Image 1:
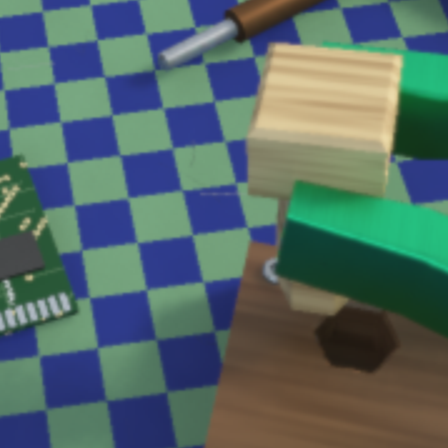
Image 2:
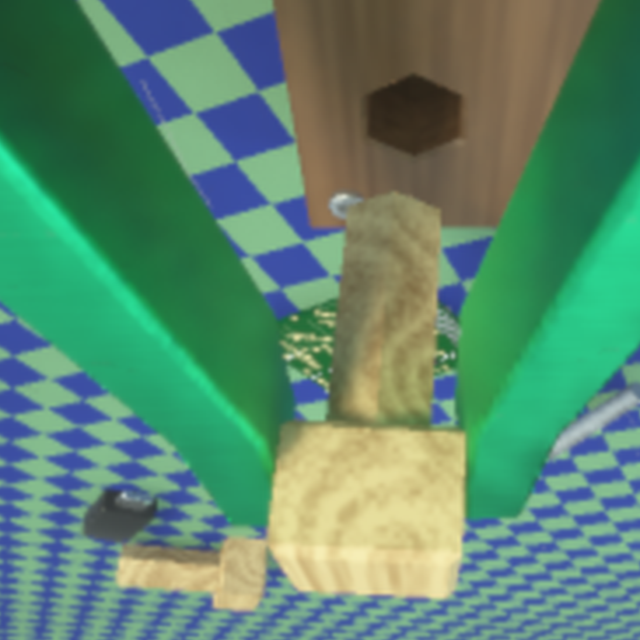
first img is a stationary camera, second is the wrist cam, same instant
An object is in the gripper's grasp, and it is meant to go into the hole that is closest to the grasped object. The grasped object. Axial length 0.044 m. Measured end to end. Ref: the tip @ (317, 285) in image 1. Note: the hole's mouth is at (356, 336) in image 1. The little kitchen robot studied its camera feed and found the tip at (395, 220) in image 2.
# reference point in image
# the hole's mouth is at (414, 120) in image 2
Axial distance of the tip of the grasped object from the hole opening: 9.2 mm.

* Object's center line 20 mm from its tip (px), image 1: (321, 204)
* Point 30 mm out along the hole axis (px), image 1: (383, 230)
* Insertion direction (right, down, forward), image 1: [0.05, 0.60, 0.80]
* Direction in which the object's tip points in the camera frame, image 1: [0.12, 0.65, 0.75]
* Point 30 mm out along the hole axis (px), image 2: (413, 330)
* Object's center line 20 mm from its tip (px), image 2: (384, 368)
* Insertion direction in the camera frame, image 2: [-0.01, -0.86, 0.50]
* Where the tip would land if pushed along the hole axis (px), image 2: (396, 164)
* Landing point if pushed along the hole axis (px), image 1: (311, 315)

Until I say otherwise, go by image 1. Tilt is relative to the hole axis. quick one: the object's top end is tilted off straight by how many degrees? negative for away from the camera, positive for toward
-3°

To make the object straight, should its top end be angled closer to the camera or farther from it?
It should be angled closer to the camera.

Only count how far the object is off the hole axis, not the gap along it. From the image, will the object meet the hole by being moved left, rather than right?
No

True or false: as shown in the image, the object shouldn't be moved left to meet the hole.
True

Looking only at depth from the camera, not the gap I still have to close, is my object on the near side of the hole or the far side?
It's on the far side.

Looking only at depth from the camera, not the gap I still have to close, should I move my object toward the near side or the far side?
Toward the near side.

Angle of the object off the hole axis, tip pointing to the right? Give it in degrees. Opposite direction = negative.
5

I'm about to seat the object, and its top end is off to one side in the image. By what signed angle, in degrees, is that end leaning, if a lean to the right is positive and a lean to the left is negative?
-5°

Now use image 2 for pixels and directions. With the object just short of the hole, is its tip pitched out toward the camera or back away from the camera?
Out toward the camera

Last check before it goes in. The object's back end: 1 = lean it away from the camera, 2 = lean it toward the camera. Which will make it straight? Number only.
2
